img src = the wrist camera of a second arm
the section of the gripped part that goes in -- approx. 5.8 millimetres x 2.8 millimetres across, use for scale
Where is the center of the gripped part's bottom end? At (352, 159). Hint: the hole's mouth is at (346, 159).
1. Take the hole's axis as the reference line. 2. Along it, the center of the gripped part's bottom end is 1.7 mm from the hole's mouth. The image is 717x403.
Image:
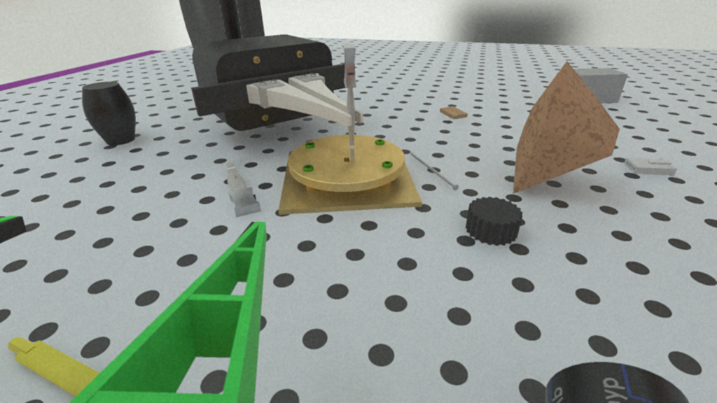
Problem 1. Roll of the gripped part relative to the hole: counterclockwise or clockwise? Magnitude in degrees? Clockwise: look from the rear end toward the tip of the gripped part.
Unclear from this view: probably between 22° clockwise and 28° counterclockwise. I'd look again from closer, or from another side.

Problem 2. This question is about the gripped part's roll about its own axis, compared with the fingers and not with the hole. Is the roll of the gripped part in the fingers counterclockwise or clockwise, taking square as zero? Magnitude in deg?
Can't tell exactly from this view: somewhere between 48° clockwise and 3° counterclockwise. I'd look again from closer, or from another side.

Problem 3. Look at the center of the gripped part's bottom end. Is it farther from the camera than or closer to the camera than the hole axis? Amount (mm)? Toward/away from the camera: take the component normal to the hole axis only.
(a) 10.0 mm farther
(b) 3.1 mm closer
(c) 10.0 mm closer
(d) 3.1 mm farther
b

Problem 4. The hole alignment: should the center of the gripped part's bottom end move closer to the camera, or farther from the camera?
Farther

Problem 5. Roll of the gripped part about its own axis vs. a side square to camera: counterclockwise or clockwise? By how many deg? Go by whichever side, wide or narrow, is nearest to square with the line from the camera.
Unclear from this view: somewhere between 20° clockwise and 30° counterclockwise. I'd look again from closer, or from another side.
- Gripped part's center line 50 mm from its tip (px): (349, 77)
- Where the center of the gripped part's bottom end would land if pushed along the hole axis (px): (352, 161)
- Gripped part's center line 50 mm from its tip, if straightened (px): (349, 77)
